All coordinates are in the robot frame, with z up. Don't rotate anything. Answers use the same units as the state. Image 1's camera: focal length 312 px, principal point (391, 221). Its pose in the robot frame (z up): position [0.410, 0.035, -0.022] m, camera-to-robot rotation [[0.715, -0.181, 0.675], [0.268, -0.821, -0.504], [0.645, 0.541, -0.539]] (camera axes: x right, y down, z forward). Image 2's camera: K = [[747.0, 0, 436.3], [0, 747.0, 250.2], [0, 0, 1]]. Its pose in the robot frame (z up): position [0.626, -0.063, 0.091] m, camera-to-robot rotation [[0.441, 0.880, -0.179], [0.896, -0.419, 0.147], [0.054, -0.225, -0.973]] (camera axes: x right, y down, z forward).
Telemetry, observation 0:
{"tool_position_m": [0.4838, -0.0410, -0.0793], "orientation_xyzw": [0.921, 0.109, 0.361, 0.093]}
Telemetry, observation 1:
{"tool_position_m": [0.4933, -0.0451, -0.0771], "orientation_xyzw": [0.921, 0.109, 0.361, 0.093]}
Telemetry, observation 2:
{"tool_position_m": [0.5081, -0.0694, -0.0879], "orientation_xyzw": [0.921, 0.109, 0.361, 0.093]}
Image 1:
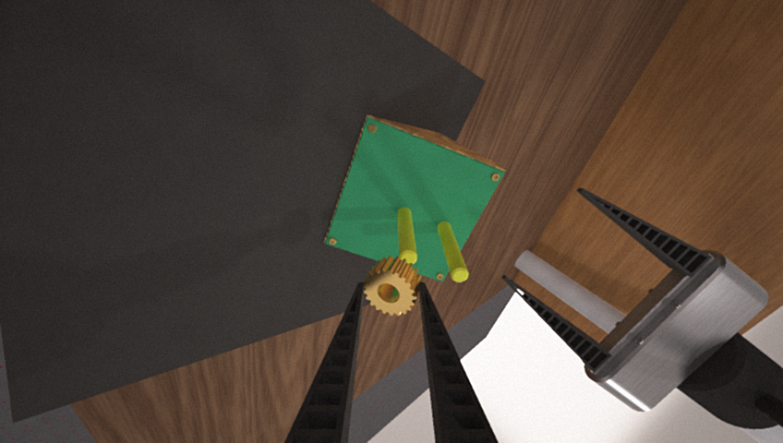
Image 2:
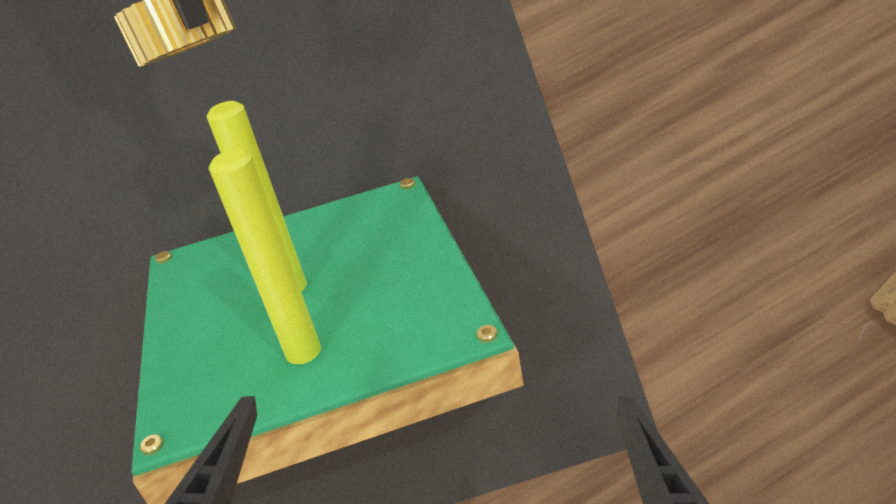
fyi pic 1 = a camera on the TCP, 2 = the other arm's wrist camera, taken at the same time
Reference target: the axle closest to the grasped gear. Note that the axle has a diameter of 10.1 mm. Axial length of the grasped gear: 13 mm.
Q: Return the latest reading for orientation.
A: [0.921, 0.109, 0.361, 0.093]

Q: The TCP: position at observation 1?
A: [0.4933, -0.0451, -0.0771]

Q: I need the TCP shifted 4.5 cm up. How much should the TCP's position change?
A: [0.0000, 0.0000, 0.0450]
